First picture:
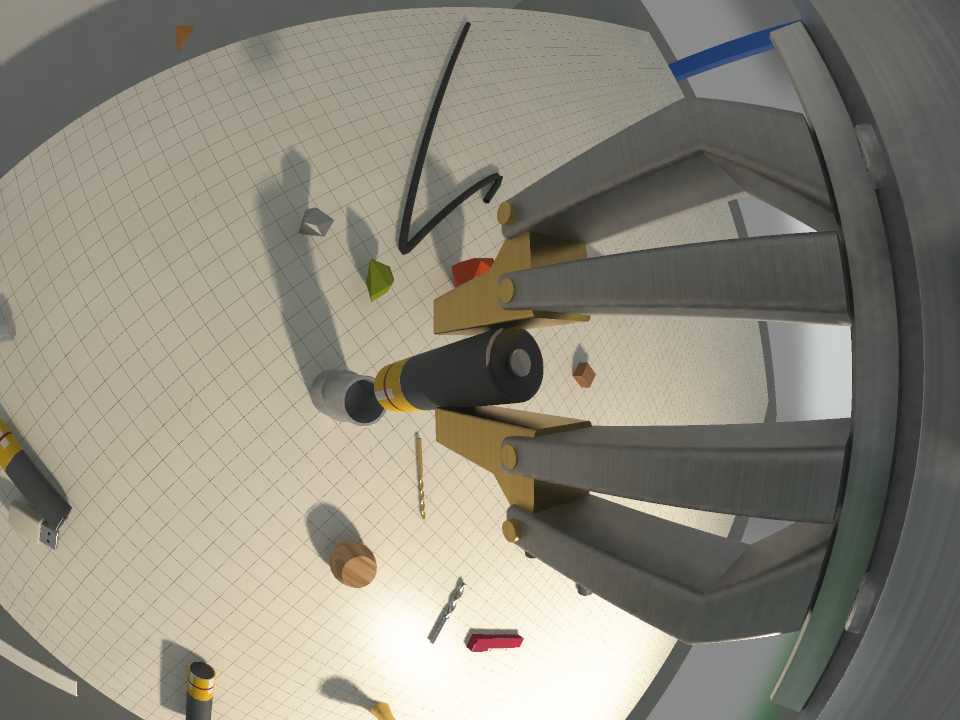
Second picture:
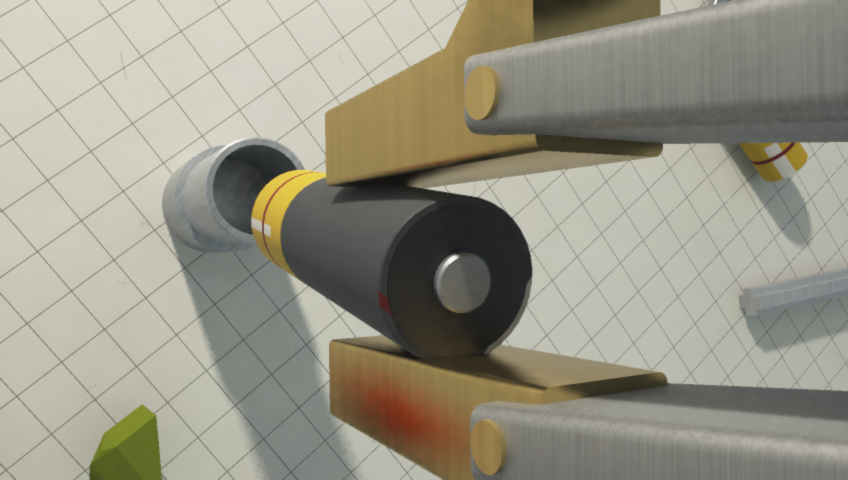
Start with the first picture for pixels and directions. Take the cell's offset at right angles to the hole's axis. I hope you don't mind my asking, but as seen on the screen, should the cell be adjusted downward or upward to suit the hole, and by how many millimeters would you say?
Downward, 8 mm

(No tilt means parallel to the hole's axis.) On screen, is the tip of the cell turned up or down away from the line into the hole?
down
